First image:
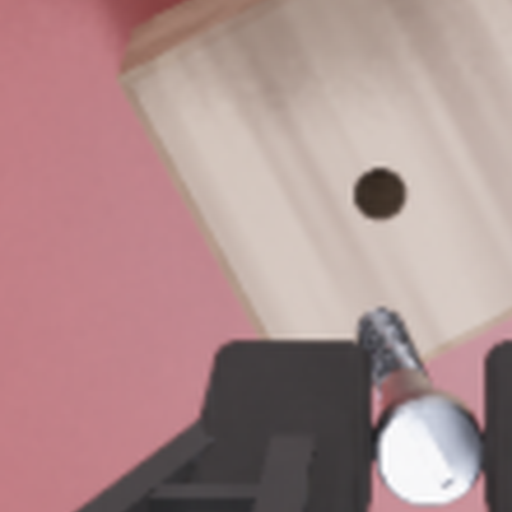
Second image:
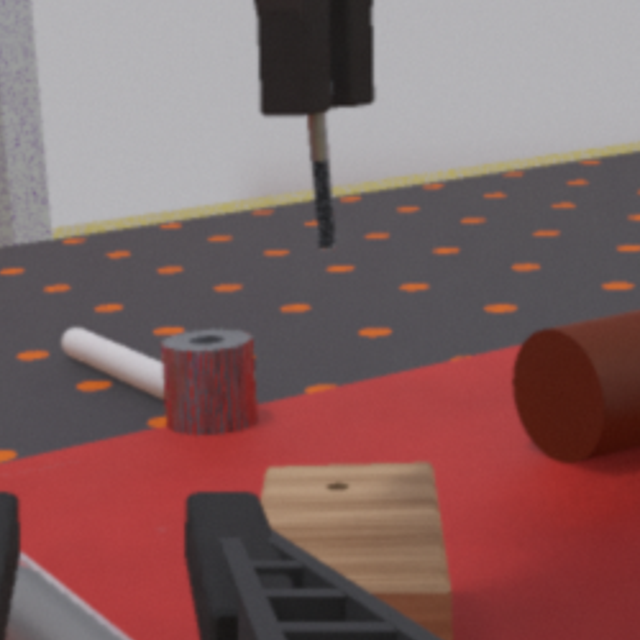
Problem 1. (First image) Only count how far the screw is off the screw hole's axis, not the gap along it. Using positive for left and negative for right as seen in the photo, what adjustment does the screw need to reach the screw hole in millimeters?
-0.7 mm
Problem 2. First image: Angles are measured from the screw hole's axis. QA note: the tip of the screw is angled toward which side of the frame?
Left
